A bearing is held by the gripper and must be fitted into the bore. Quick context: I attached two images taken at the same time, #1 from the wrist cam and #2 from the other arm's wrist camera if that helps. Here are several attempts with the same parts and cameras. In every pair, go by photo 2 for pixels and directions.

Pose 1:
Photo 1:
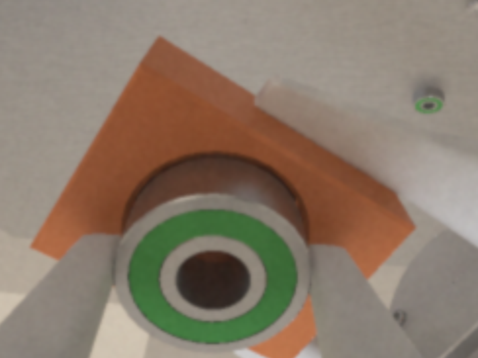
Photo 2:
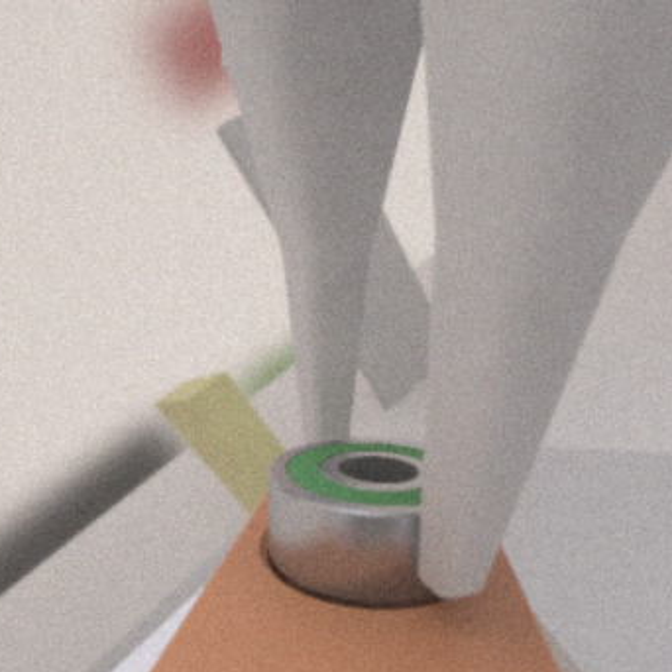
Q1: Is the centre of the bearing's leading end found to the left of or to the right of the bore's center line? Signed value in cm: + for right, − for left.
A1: 0.00

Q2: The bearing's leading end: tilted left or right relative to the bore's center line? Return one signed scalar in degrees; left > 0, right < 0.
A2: 0.0

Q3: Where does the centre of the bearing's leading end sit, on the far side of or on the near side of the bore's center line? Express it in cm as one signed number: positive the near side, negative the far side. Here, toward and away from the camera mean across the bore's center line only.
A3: 0.00

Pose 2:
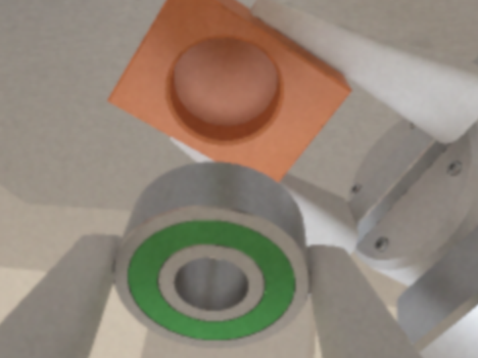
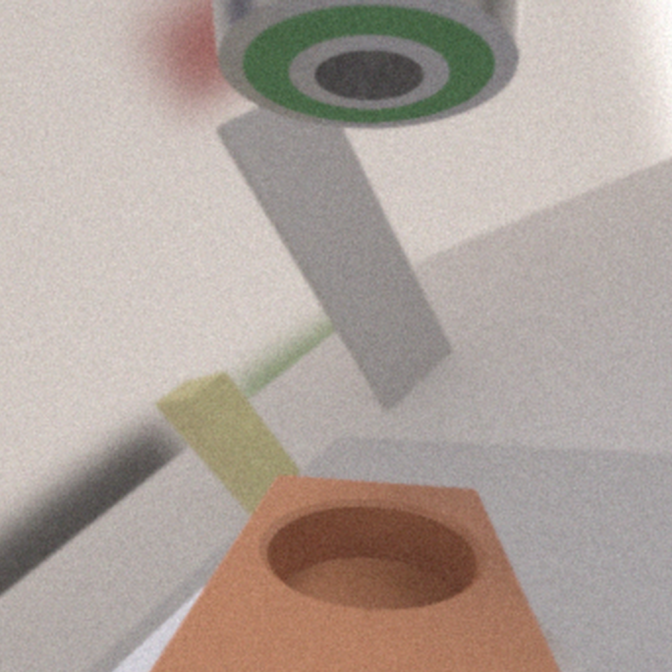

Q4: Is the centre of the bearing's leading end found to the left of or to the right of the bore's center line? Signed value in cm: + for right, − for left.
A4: -0.40

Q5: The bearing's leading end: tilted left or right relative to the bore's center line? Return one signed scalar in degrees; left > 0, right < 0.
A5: -4.7

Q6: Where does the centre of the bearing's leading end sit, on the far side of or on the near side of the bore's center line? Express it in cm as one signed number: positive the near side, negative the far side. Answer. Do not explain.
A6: 0.25

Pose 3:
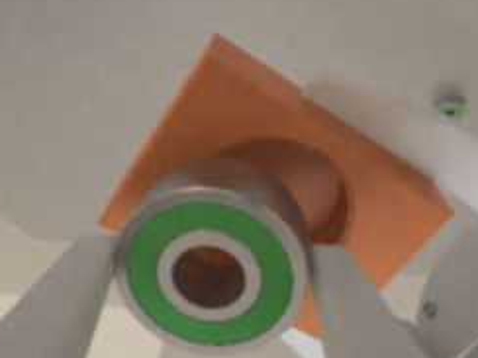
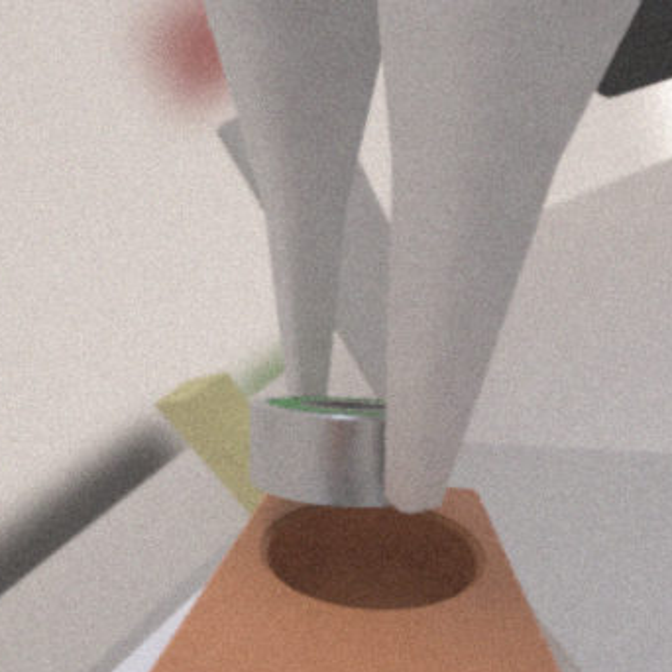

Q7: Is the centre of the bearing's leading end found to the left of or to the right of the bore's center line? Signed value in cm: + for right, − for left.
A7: -0.42

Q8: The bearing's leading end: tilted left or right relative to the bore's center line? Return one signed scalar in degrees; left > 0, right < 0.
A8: -0.6

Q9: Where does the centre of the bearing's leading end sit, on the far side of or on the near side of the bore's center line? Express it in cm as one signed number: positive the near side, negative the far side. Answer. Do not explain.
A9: -0.72

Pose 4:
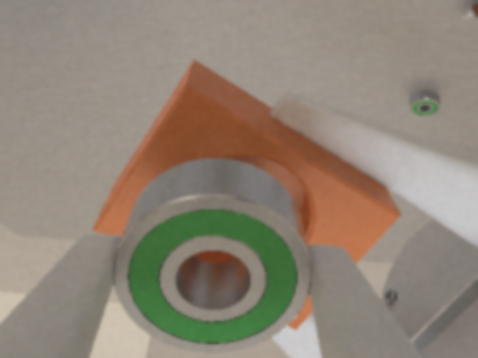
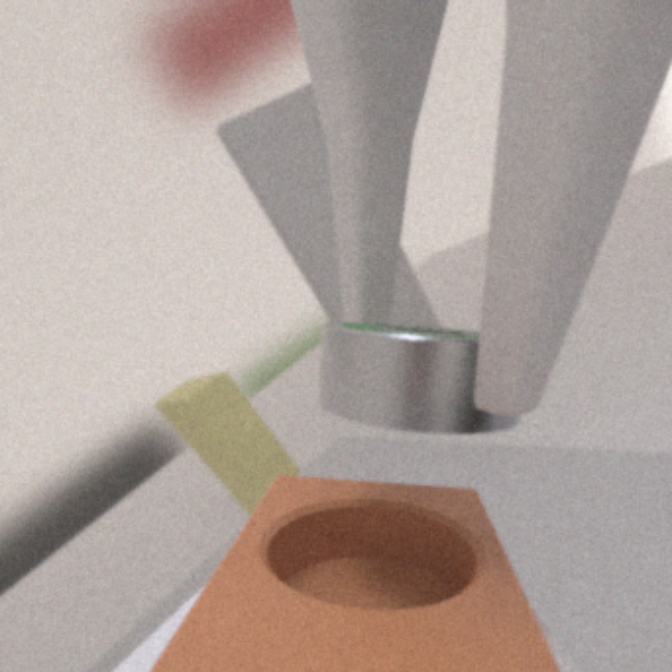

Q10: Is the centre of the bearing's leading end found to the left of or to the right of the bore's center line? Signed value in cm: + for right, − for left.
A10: 0.50

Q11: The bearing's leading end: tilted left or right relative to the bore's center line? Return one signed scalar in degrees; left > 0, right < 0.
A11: 0.0

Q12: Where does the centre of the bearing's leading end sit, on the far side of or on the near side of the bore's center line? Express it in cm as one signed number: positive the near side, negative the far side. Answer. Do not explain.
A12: -0.92

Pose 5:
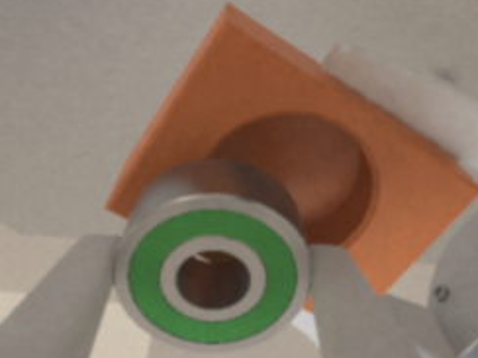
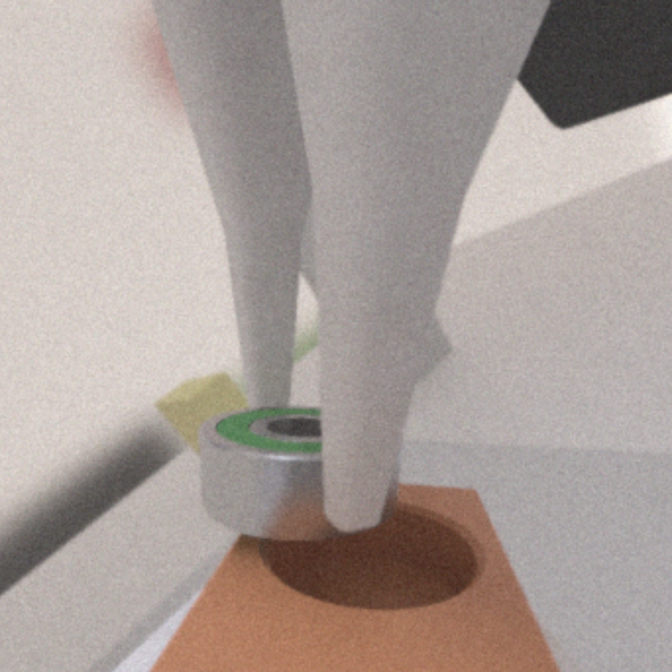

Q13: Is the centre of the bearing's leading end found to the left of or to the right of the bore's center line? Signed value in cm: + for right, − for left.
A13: -1.10

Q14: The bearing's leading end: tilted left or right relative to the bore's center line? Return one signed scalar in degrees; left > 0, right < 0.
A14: 0.0

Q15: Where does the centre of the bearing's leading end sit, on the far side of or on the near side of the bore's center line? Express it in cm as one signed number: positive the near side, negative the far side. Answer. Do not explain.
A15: -0.84
